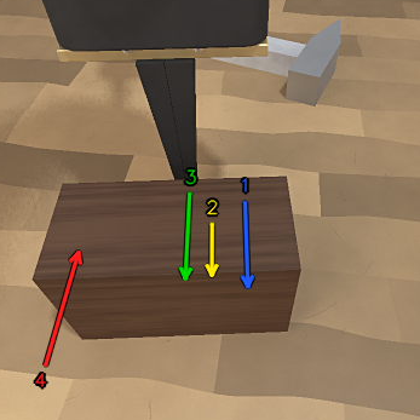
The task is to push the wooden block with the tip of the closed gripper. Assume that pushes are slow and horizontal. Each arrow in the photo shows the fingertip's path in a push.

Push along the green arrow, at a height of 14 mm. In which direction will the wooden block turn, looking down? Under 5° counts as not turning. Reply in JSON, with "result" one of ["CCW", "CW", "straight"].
{"result": "straight"}

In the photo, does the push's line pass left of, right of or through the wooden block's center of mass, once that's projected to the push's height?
Through it

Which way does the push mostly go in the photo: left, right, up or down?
down
